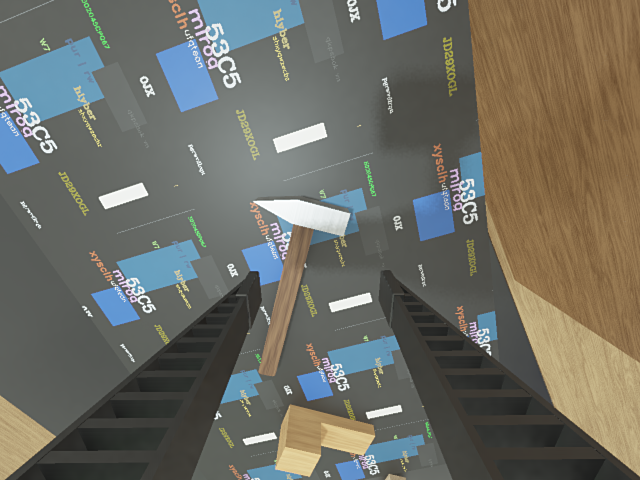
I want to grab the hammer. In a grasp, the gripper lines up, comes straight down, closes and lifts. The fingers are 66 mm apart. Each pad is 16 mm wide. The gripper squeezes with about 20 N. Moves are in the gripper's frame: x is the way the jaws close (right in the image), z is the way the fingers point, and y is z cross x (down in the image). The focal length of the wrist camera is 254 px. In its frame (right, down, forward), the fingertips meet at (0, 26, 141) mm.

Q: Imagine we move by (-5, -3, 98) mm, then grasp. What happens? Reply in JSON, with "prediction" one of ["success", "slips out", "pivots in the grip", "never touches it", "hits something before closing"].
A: {"prediction": "success"}

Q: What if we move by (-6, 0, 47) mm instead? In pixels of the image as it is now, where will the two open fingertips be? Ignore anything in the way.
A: (266, 253) and (356, 253)

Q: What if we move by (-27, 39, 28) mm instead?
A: (235, 314) and (328, 313)

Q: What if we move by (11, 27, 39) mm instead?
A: (289, 291) and (379, 290)

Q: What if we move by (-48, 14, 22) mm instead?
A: (197, 288) and (297, 288)
